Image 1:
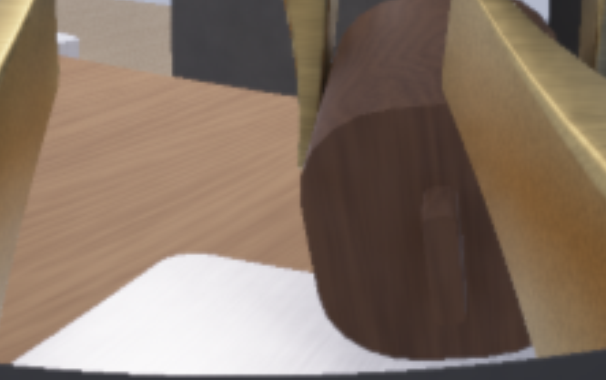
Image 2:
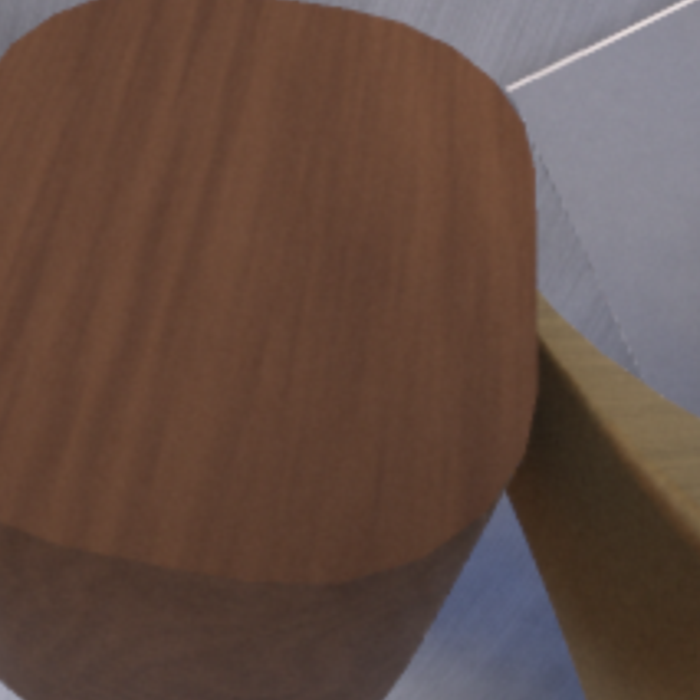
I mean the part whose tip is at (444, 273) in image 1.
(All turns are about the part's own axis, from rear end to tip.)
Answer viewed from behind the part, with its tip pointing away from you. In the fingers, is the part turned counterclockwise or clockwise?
clockwise
